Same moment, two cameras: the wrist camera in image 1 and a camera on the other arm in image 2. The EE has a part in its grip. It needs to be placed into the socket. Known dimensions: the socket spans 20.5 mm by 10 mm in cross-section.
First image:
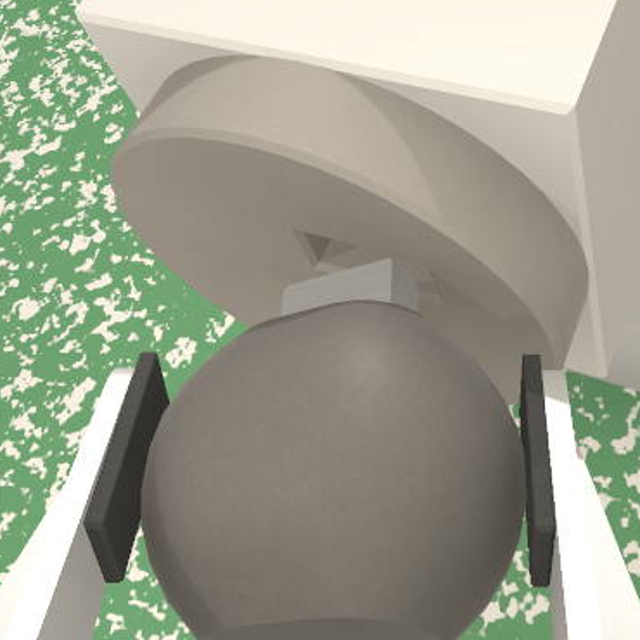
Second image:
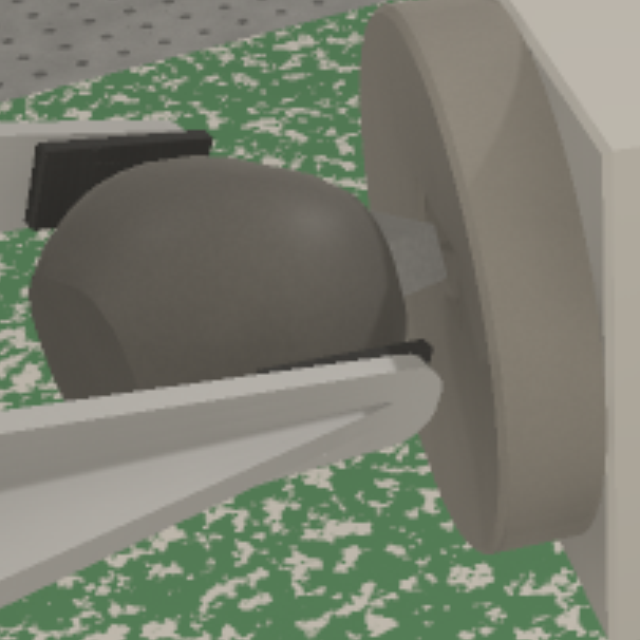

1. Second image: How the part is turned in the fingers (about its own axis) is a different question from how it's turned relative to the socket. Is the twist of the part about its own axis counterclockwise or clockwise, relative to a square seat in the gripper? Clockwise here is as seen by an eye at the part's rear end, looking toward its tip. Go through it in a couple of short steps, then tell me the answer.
Across its tip, its midline runs from (399, 216) to (412, 266)
Square in the fingers, that would run from (406, 221) to (405, 262)
So it's rolled about 27° counterclockwise
Answer: Counterclockwise
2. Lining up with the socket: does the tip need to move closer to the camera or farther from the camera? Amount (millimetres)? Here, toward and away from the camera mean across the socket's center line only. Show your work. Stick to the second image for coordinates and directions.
The second image: tip at (405, 242), socket at (437, 251)
The first image: tip at (350, 283), socket at (367, 266)
Let g be the gap along the axis, d the offset away from the second image's camera, and s the offset downward in the second image
s ≈ -1.9 mm
In the second image it looks 3.9 mm out along the axis: 0.98 g + 0.18 d = 3.9
In the first image it looks -1.1 mm across the axis (right is positive): -0.54 d + 0.84 s = -1.1
Solving: g = 4.1 mm, d = -0.9 mm
Answer: 0.9 mm farther
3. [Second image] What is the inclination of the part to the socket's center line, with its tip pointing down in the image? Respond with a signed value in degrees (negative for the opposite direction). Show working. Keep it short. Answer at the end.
Tip at (405, 242)
30 mm back along its center line: (209, 320)
If it were straight, that would be at (179, 279)
The difference has a component of 44.7 px down in the image
At about 7.94 px/mm, that's 44.7 / 7.94 = 5.6 mm
Its rear end leans asin(5.6 / 30) = 11° that way, so its tip points up in the image
Answer: -11
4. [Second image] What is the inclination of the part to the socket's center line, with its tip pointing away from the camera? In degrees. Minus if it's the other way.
19
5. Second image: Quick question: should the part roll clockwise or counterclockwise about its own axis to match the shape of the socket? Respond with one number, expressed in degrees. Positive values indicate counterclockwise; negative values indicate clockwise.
-17
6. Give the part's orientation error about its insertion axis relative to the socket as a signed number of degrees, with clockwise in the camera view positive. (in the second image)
-17°
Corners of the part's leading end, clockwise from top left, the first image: (287, 285), (390, 257), (414, 281), (314, 306)
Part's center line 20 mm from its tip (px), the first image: (340, 417)
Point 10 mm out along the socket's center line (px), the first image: (338, 325)
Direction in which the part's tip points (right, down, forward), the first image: [0.01, -0.78, 0.63]
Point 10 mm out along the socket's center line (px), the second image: (364, 263)
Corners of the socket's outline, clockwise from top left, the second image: (416, 182), (454, 257), (459, 322), (421, 245)
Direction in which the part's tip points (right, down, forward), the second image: [0.74, -0.42, 0.53]
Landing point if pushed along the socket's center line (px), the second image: (436, 236)
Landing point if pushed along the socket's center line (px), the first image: (362, 258)
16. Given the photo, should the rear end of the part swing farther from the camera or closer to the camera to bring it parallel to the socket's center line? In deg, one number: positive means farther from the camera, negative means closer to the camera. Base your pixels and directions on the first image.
10
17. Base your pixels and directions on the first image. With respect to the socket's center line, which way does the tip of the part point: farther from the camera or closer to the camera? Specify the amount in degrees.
10° farther
